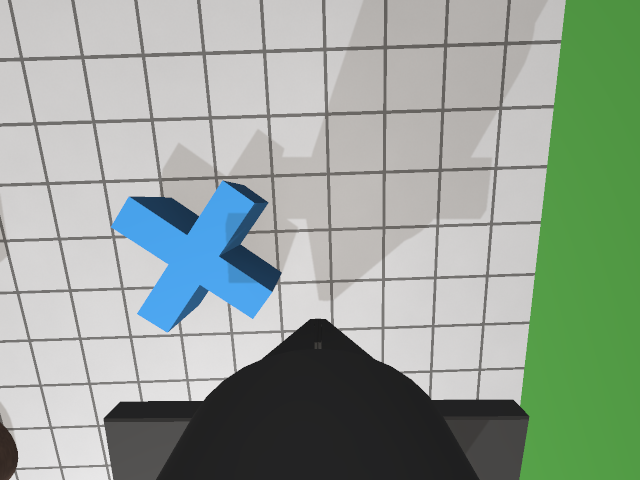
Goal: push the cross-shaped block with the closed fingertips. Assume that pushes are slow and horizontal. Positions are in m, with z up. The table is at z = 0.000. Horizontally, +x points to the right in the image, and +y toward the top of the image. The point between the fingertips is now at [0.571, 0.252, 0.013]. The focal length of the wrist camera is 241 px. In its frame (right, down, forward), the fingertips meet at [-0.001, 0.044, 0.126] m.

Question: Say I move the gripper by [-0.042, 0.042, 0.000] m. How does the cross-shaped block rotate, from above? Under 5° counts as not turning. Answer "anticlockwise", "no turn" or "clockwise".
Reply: anticlockwise
